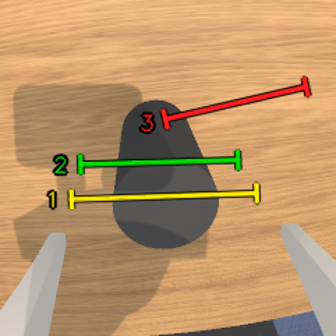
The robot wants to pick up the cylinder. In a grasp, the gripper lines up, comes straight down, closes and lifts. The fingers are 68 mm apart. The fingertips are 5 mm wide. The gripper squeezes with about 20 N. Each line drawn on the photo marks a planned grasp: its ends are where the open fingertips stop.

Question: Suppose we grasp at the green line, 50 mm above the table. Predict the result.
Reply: It's held firmly, and lifts cleanly.
